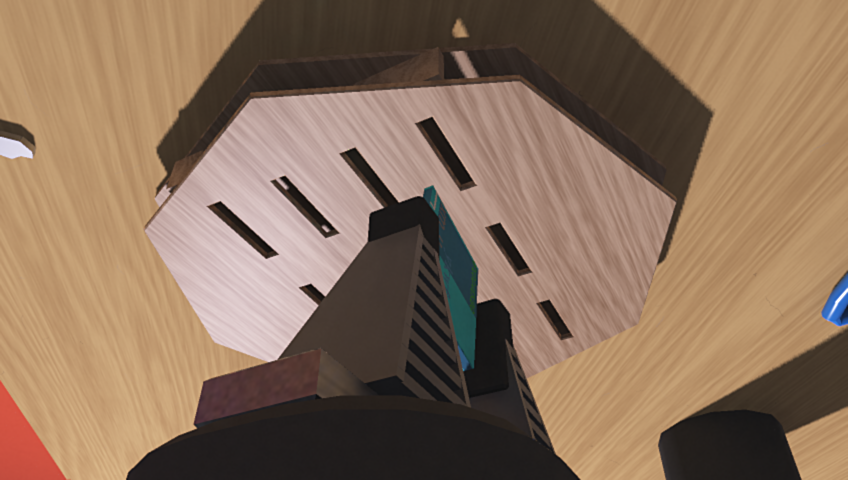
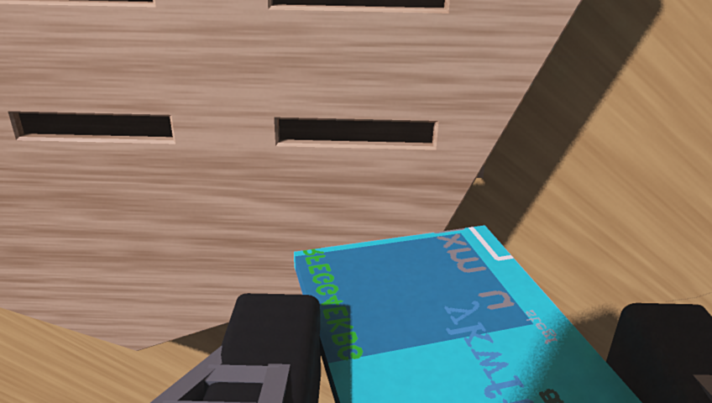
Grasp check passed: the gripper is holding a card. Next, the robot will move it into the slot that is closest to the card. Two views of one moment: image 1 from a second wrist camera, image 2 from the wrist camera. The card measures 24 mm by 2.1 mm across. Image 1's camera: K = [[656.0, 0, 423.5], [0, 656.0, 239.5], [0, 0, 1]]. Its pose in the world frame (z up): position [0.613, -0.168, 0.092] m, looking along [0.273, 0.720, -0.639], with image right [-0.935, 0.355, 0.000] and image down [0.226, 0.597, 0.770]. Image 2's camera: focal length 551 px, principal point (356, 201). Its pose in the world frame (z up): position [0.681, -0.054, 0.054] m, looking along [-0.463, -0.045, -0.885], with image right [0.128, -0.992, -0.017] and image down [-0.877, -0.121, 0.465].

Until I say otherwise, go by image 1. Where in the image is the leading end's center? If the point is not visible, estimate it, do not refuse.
(452, 229)

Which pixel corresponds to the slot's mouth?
(447, 155)

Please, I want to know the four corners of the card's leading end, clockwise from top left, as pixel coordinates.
(424, 187), (433, 184), (478, 268), (470, 270)

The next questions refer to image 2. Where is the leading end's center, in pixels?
(392, 244)

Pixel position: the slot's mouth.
(355, 133)

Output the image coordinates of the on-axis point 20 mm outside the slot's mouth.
(353, 186)

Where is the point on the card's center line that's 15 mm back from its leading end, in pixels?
(441, 328)

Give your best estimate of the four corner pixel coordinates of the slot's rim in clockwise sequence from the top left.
(276, 119), (435, 123), (433, 147), (278, 143)

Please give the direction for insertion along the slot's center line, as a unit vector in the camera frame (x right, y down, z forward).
[0.02, -0.46, 0.89]

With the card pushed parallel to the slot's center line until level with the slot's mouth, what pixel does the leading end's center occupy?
(385, 149)

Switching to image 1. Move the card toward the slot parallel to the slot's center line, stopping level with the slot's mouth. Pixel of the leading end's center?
(449, 139)

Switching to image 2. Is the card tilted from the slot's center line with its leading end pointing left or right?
left

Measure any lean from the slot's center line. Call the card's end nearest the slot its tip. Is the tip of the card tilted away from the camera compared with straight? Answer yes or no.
no

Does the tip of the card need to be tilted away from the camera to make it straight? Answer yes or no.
yes

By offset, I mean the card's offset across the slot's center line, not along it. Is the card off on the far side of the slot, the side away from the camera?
Yes

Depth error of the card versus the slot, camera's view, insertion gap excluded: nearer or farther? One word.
farther

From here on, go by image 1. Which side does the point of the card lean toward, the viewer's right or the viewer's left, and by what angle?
The viewer's right, 4.7°

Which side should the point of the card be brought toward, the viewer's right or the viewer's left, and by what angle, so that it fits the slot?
The viewer's left, 4.7°
